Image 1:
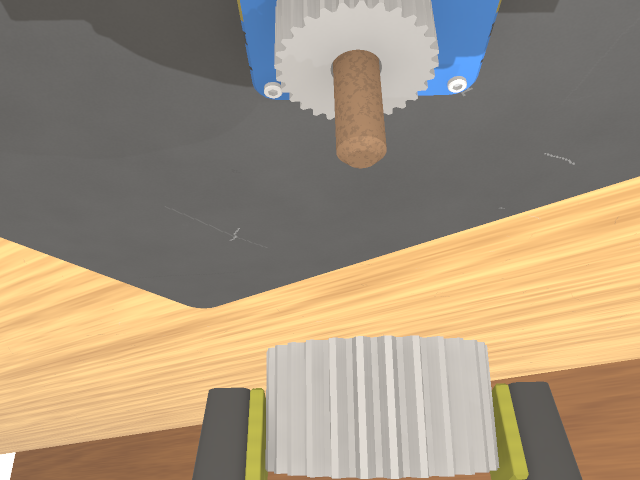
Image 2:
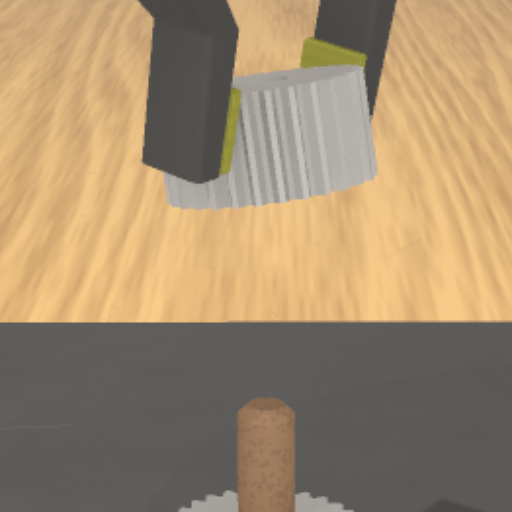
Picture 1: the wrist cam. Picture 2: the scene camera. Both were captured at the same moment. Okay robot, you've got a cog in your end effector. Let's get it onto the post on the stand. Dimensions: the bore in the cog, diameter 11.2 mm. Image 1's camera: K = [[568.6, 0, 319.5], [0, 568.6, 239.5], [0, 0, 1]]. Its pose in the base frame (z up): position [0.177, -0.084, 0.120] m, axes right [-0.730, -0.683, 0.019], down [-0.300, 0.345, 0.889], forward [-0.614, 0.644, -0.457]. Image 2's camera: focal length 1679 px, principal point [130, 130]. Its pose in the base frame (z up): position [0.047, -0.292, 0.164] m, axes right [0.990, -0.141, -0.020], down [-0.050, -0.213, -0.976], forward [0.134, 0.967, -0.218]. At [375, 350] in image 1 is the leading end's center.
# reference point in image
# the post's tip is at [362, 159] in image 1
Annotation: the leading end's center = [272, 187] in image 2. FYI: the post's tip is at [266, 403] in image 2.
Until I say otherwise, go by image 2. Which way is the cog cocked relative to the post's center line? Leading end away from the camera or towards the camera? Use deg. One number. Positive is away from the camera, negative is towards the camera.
-6
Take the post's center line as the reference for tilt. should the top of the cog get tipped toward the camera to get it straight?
yes
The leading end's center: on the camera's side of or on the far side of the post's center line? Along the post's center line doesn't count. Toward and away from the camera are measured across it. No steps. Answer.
camera's side
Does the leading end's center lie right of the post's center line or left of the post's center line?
right
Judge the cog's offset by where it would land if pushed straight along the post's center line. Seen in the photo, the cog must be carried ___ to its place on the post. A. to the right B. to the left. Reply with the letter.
B
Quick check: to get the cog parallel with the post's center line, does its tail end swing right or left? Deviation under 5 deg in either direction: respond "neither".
right
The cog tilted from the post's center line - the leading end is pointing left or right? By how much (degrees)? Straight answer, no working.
8 deg right
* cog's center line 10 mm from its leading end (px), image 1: [377, 413]
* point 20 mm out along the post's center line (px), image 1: [367, 250]
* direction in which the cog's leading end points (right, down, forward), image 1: [-0.01, -0.96, 0.30]
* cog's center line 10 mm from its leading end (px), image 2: [263, 129]
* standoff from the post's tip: 39.1 mm
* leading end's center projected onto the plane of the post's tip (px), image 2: [272, 405]
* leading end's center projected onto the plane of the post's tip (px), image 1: [362, 155]
